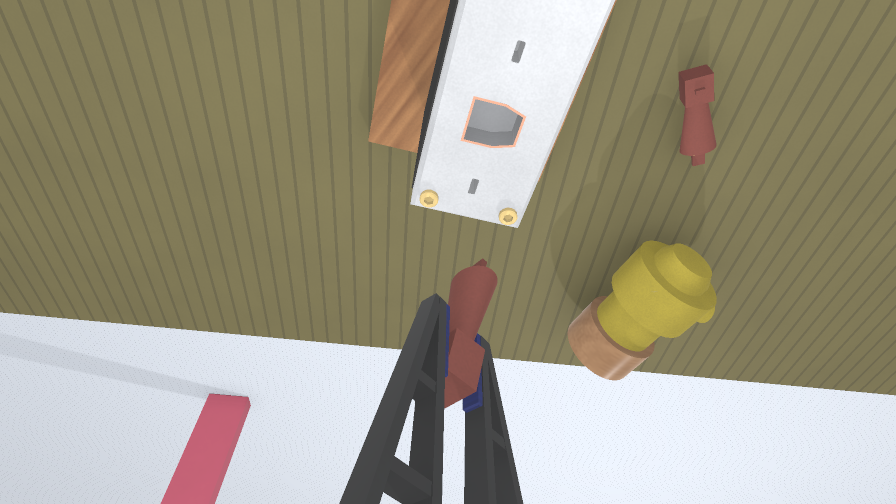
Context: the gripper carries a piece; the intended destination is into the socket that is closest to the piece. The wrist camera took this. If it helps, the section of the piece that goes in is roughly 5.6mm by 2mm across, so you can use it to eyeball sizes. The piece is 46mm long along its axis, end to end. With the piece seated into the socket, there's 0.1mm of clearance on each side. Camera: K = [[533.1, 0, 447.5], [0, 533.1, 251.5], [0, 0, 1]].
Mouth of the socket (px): (473, 186)
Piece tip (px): (478, 264)
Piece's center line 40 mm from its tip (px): (450, 369)
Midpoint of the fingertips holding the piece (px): (456, 323)
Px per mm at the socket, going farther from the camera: 2.5
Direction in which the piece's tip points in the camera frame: [0.21, -0.60, 0.77]
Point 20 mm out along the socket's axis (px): (473, 224)
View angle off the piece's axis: 40 deg
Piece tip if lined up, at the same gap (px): (472, 245)
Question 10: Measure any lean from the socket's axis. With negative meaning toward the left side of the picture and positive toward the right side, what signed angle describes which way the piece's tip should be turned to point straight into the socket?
-10°
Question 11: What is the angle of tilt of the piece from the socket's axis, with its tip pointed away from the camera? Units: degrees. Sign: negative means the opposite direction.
3
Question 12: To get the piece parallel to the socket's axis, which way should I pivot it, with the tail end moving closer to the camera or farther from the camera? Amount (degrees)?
Farther, 3 deg
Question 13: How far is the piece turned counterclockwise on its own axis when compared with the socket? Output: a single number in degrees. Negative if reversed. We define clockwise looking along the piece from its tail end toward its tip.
-26
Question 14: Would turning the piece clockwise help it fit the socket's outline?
No.
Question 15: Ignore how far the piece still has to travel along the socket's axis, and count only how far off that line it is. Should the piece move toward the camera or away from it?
toward
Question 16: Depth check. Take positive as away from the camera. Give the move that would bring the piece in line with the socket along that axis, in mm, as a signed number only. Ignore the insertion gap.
-7
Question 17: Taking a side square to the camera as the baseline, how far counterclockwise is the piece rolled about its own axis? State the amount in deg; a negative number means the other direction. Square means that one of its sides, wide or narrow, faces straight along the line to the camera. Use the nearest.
-31
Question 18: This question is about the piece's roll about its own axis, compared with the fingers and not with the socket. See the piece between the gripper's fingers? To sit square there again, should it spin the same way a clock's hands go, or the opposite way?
It should spin the same way as a clock's hands, by 12°.
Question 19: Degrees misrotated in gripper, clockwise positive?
-12°
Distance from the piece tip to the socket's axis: 8 mm
